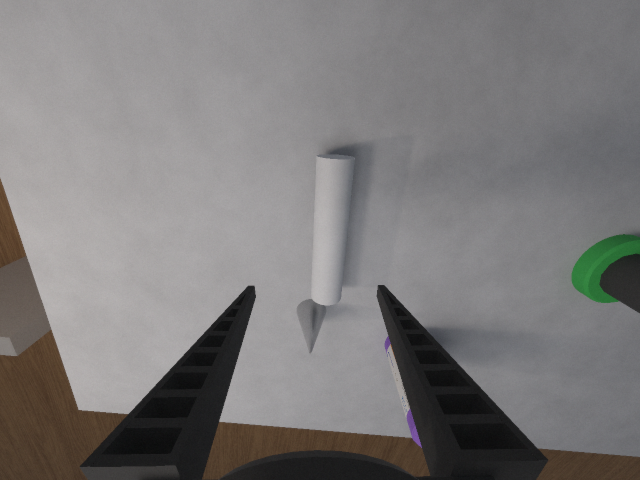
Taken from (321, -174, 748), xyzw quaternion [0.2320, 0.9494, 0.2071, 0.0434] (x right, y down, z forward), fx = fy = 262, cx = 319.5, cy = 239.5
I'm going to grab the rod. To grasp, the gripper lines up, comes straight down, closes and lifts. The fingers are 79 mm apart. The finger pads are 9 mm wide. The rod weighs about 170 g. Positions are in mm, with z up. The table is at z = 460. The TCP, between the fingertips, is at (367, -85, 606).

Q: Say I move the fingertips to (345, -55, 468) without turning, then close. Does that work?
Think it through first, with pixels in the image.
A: Open fingertips: (311, 232) and (379, 232)
Their height above the table: 8 mm
Way in: clear.
The fingers overlap it by 30 mm from their tips.
Width at the pads: 37 mm
Once gripped, the pads press on it head-on.
Weight: about 170 g
Center of mass: (330, 234), 2 mm horizontally from the middle of where it's gripped
The pads can hold that.
Answer: Yes.

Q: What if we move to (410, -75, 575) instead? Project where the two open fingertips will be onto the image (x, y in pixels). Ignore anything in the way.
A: (226, 297) and (324, 297)

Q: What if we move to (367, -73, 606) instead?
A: (265, 304) and (383, 303)

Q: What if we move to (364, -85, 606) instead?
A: (259, 289) and (381, 288)

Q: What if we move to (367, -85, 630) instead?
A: (246, 315) and (385, 314)
